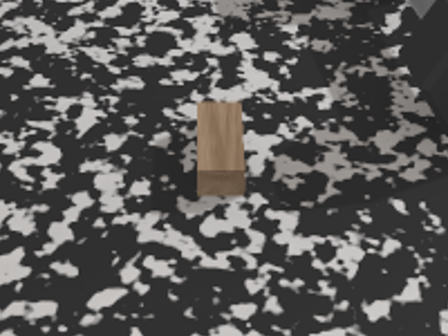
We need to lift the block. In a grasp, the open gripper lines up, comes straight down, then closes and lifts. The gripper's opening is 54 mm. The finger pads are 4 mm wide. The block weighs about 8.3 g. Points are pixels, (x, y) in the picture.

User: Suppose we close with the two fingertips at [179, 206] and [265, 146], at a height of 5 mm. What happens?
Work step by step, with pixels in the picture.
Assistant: Way in: clear.
The fingers overlap it by 9 mm from their tips.
They meet a corner or a slope.
That's too steep for friction to hold.
Answer: It slips out as the fingers close.
